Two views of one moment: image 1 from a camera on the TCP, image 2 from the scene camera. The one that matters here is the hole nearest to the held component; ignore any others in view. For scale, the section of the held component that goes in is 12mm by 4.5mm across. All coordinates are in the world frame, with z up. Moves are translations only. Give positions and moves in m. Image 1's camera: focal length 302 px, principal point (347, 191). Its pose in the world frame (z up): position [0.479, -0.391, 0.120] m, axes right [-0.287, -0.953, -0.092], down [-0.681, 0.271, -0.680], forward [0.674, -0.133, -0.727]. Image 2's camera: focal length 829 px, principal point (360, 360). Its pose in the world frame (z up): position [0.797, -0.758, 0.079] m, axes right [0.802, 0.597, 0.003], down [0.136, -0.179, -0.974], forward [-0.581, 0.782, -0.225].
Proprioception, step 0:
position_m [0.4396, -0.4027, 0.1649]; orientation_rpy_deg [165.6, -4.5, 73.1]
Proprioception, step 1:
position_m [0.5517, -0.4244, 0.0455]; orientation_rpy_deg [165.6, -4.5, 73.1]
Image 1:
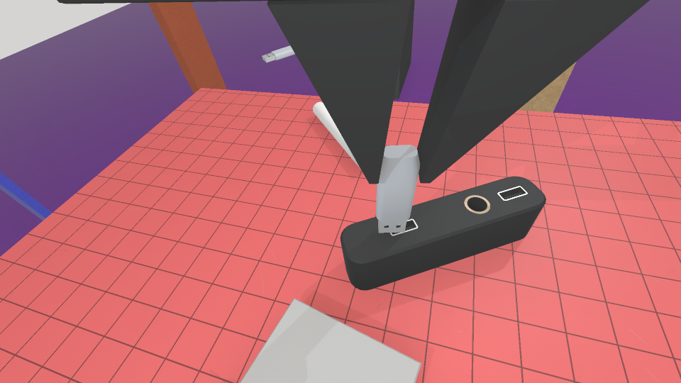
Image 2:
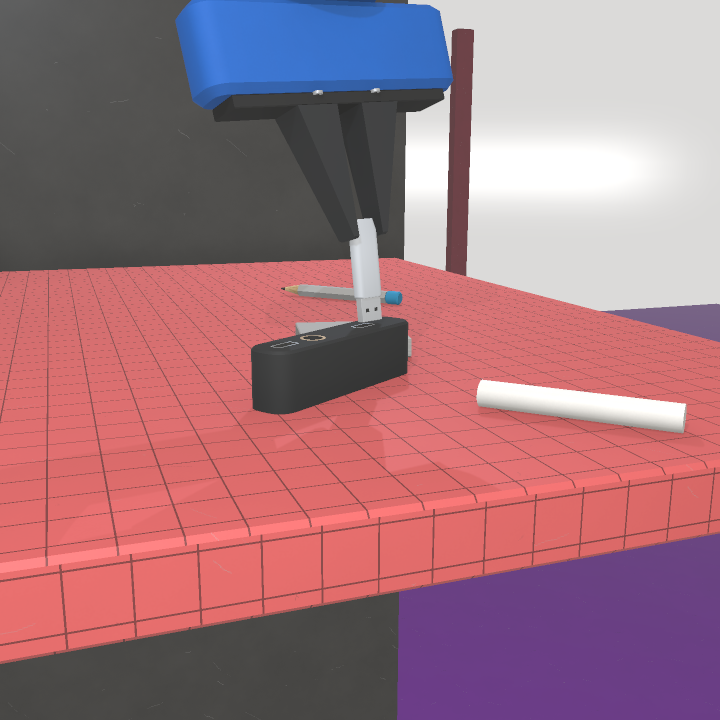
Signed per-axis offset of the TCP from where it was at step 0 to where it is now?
[0.1121, -0.0217, -0.1194]
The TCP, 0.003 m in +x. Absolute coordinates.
[0.5547, -0.4244, 0.0455]
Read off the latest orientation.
[165.6, -4.5, 73.1]
